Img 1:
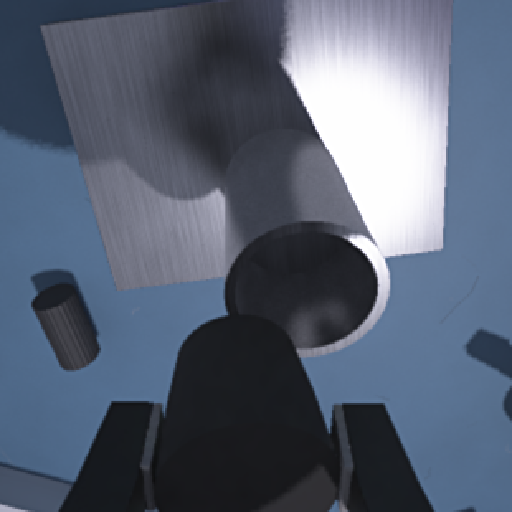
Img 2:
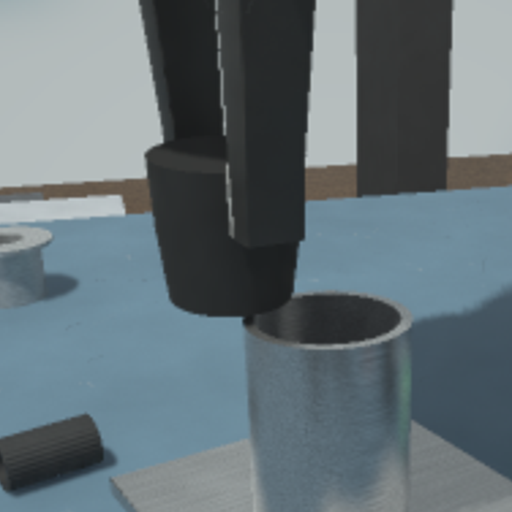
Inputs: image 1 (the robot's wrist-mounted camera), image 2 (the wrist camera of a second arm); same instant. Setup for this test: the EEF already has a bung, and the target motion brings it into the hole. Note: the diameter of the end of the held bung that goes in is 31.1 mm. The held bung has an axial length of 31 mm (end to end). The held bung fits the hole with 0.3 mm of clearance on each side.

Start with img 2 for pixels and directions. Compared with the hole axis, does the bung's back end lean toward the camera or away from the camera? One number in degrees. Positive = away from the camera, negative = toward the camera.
-3
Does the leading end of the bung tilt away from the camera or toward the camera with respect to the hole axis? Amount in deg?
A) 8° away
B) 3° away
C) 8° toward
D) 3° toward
B
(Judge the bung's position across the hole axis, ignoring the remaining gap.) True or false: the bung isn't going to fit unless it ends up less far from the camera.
True
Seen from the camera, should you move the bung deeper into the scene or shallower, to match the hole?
Shallower
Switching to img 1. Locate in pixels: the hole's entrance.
[306, 293]
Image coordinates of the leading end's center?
[236, 362]
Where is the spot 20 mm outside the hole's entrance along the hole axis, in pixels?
[321, 358]
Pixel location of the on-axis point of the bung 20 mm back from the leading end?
[244, 436]
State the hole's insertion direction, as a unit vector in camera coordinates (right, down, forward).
[-0.03, -0.44, 0.90]
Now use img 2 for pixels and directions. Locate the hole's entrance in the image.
[327, 317]
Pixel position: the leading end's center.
[231, 293]
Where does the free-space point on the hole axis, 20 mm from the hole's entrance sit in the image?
[326, 227]
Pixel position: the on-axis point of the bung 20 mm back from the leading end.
[227, 205]
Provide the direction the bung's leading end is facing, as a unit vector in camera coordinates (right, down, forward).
[-0.01, 0.89, 0.46]
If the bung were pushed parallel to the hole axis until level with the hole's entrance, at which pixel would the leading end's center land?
[232, 307]
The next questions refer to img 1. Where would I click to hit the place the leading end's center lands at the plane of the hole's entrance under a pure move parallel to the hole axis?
[236, 352]
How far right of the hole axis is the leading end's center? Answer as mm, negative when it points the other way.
-17.2
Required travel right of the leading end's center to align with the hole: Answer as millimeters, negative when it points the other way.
17.2
